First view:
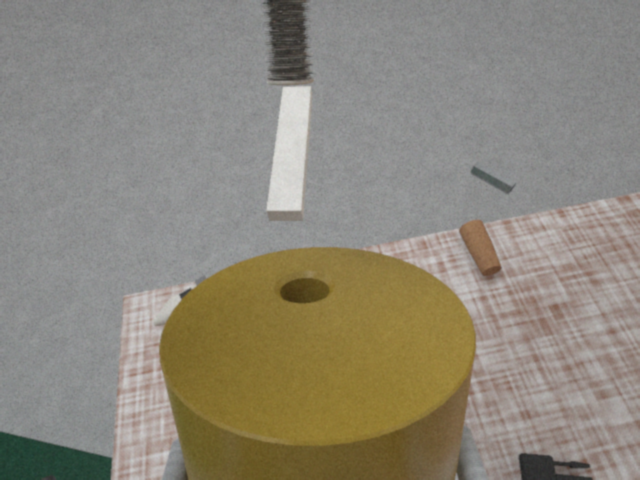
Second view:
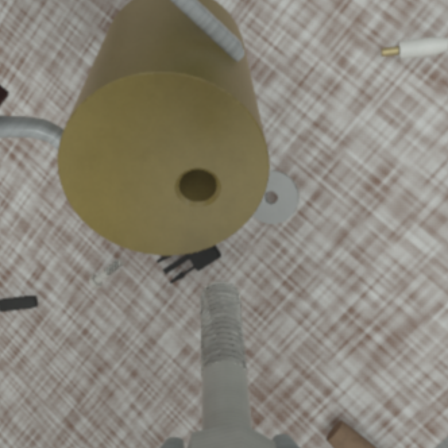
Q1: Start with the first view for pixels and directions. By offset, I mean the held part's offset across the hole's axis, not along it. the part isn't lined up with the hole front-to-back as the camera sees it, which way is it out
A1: back, away from the camera

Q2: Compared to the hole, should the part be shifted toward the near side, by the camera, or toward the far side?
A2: Toward the near side, 3.9 mm.
